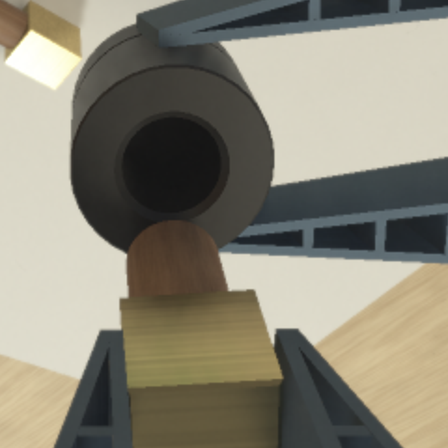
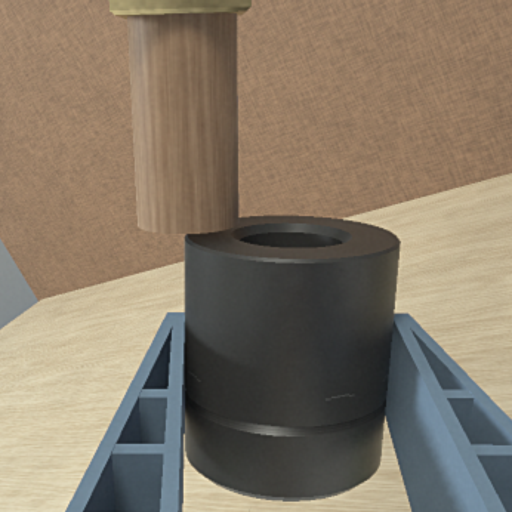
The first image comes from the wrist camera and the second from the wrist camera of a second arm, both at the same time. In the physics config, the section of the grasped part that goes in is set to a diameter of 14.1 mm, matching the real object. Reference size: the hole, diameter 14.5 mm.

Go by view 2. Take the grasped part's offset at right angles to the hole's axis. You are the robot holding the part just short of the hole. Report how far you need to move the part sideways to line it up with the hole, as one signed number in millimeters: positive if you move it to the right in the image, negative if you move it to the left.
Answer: +14.3 mm
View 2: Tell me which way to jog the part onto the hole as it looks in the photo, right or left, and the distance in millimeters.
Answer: Right, 14.3 millimeters
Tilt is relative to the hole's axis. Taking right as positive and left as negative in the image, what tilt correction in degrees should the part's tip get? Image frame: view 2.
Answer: -2°
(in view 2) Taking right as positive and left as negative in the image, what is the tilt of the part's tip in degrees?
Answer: 2°
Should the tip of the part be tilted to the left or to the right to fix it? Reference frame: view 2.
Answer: The tip should be tilted to the left.
